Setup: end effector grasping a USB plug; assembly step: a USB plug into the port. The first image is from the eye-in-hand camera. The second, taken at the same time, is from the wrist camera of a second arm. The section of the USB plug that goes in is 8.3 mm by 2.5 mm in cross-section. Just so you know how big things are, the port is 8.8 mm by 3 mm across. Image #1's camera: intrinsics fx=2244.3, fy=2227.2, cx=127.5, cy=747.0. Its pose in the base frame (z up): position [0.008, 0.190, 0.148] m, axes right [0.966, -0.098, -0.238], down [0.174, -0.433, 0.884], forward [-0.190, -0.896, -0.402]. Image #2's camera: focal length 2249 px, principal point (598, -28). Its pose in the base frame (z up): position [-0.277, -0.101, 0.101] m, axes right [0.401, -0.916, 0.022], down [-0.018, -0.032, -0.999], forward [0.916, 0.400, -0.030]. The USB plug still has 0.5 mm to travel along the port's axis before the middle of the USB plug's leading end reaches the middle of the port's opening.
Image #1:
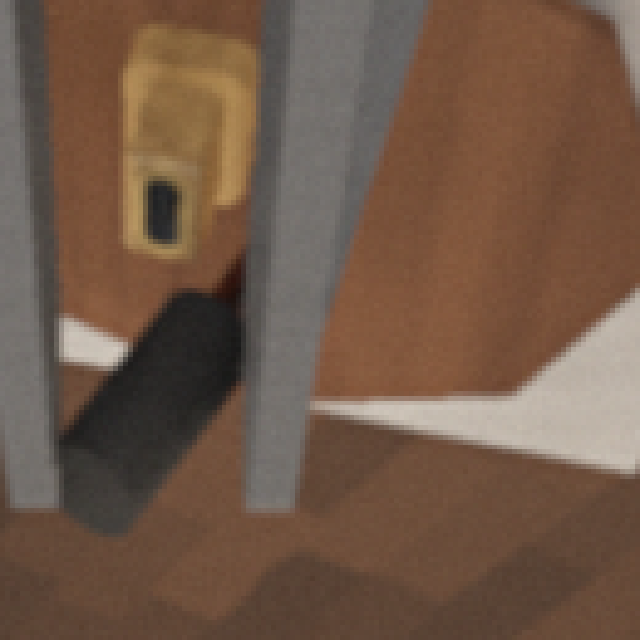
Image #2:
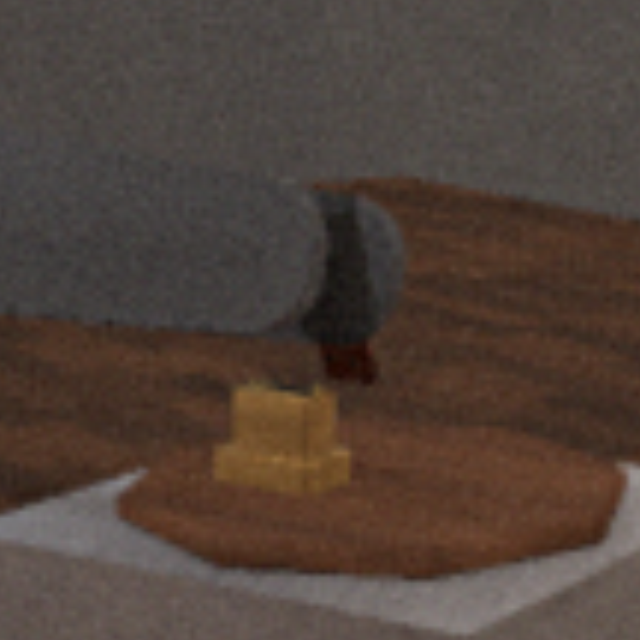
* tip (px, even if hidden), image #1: (255, 274)
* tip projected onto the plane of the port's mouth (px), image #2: (352, 382)
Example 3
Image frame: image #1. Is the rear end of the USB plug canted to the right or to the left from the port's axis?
left
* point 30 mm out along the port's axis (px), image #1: (68, 530)
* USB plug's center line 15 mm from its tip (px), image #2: (330, 274)
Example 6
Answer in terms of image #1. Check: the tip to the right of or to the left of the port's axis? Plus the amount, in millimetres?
right, 8.5 mm
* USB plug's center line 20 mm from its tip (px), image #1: (121, 448)
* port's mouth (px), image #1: (162, 213)
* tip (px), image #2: (352, 378)
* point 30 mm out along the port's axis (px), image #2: (288, 155)
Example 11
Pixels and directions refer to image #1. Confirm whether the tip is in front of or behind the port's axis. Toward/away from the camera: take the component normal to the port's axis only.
behind
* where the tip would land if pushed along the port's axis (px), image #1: (256, 270)
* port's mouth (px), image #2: (284, 388)
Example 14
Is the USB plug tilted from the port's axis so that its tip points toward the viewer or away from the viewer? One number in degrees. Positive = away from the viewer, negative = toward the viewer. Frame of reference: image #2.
+15
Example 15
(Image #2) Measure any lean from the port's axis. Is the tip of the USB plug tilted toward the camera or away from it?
away
